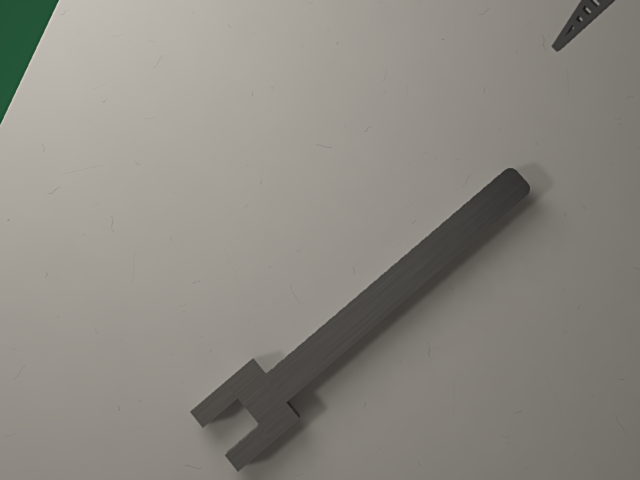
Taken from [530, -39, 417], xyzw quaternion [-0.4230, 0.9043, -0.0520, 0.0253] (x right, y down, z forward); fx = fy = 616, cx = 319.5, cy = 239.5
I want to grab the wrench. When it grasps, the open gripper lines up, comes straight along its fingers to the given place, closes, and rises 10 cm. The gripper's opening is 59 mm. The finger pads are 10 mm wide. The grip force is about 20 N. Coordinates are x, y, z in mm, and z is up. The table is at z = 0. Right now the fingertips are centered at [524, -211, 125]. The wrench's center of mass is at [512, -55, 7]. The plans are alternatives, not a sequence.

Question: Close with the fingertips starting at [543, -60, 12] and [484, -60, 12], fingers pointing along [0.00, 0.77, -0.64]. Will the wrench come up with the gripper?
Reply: Yes.

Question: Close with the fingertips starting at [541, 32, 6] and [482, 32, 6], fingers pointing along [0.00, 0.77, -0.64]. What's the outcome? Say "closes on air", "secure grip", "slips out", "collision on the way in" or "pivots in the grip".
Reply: pivots in the grip

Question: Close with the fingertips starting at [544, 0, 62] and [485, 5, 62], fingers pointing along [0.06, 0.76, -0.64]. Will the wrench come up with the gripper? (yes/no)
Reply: no
